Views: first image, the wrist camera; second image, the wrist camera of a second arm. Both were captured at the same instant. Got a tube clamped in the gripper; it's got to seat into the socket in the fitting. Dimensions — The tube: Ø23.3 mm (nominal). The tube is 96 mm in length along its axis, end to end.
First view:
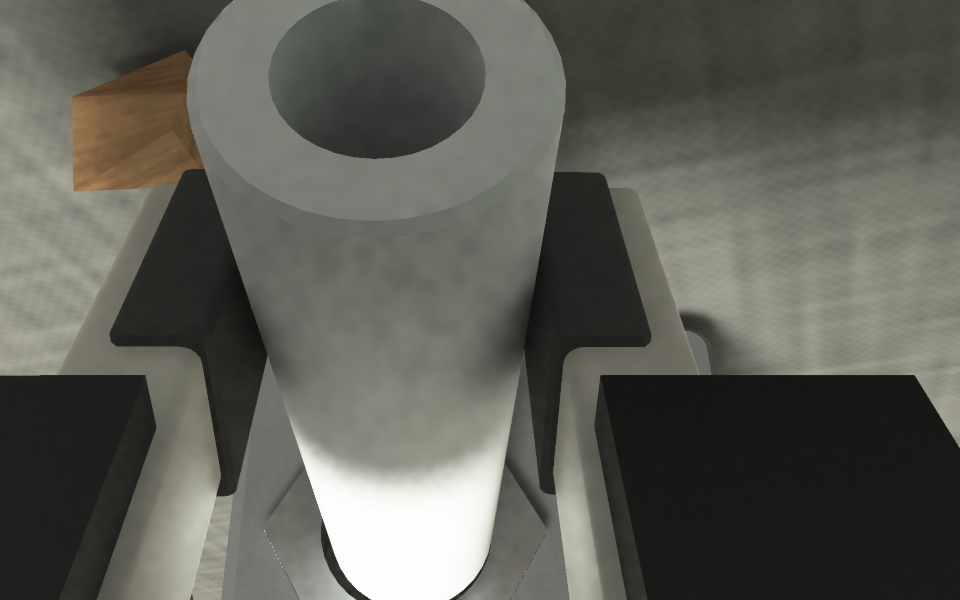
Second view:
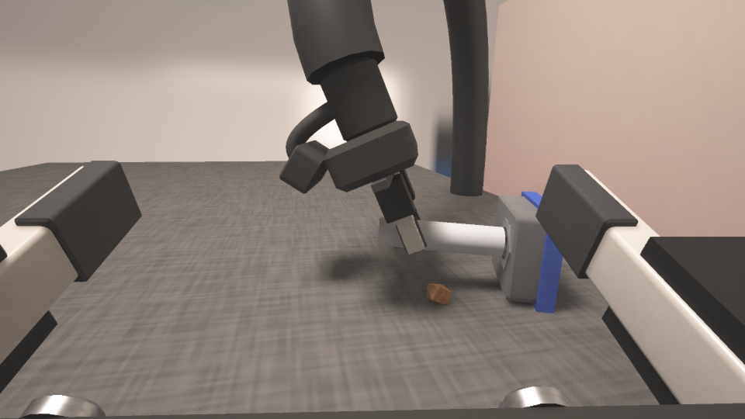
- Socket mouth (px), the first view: [407, 528]
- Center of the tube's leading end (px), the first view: [412, 527]
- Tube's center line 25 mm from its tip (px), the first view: [407, 468]
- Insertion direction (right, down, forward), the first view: [-0.09, 0.52, 0.85]
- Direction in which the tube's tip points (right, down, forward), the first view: [-0.04, 0.49, 0.87]
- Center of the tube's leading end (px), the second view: [500, 241]
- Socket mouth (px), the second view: [504, 243]
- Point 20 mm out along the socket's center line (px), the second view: [477, 241]
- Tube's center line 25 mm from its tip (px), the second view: [468, 239]
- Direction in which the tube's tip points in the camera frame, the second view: [0.99, 0.08, -0.10]
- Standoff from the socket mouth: 2 mm
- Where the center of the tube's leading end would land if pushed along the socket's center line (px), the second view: [504, 242]
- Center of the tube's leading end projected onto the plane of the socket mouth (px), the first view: [411, 532]

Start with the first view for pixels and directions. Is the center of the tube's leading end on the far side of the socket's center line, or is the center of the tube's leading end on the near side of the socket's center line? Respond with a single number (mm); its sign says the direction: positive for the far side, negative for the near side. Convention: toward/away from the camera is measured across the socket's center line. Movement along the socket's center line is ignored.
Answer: -1

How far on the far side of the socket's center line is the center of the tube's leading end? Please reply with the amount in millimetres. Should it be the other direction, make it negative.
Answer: -1

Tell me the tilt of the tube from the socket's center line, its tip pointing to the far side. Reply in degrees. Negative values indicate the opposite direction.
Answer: +2

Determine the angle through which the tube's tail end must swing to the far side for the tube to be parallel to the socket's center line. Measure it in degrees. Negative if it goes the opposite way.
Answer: +2

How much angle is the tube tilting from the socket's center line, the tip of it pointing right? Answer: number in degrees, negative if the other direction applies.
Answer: +3

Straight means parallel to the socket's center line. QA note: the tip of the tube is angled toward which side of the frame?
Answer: Right
